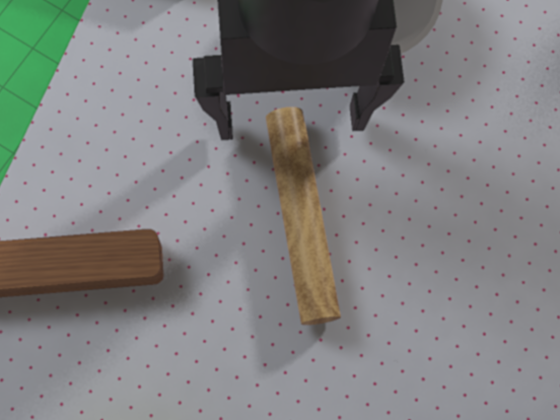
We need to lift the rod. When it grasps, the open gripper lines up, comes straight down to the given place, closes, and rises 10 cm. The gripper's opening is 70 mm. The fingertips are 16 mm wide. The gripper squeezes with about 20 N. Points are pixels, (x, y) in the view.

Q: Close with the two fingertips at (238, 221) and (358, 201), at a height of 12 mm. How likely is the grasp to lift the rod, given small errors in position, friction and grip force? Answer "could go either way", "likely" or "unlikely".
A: likely
